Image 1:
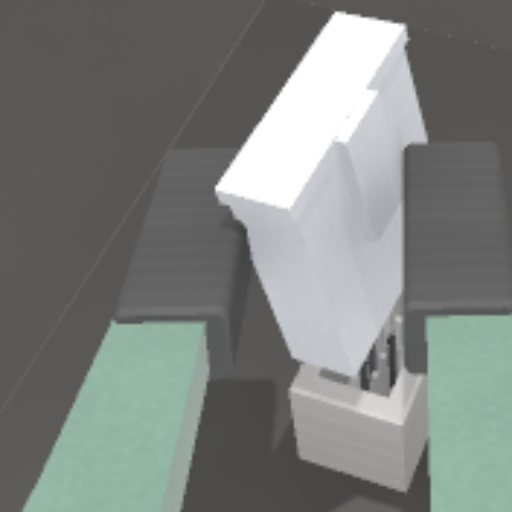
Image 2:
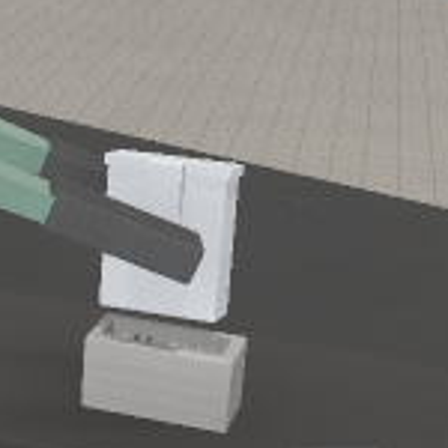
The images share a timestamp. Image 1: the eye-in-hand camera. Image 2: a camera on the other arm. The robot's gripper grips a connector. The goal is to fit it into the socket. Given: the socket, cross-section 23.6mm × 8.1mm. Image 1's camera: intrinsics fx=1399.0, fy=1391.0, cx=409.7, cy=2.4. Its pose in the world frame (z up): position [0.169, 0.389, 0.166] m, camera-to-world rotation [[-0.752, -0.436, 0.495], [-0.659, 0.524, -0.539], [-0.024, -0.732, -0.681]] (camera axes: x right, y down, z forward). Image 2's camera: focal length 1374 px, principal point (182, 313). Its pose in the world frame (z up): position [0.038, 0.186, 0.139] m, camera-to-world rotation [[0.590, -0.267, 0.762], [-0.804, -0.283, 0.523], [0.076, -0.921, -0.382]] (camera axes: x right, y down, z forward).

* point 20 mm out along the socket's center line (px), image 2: (174, 236)

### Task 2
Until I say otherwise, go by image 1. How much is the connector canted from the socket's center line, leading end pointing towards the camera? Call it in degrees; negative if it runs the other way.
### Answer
1
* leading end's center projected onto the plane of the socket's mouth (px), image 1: (373, 306)
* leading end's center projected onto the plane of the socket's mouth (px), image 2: (161, 331)

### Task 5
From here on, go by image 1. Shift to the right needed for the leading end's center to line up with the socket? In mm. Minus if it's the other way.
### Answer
2.1

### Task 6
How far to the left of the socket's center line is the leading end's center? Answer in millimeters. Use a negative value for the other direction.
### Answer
2.1
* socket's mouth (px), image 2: (167, 336)
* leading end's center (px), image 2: (163, 310)

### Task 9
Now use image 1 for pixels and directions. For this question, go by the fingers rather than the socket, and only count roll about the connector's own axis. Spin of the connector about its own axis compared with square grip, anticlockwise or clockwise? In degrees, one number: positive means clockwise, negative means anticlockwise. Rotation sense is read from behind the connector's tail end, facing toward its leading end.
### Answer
26
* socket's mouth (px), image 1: (392, 299)
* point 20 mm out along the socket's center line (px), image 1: (385, 185)
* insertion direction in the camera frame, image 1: [0.02, 0.73, 0.68]
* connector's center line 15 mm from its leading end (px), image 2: (168, 232)
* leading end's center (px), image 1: (372, 282)
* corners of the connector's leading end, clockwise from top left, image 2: (99, 305), (114, 297), (226, 315), (214, 323)

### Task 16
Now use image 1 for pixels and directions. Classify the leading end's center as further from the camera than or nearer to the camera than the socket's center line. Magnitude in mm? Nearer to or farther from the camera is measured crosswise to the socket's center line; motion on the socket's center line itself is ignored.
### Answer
0.8 mm nearer
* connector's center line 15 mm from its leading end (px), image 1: (343, 195)

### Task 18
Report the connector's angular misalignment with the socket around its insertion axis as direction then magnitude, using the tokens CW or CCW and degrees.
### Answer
CW 5

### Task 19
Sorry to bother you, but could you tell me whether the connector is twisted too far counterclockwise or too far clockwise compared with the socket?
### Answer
Clockwise

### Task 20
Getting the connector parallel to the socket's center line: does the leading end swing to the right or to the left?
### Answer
left

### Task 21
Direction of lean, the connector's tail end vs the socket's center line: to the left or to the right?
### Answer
left

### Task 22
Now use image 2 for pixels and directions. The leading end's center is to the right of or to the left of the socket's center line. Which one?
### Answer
left

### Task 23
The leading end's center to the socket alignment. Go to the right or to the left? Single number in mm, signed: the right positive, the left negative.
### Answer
1.1
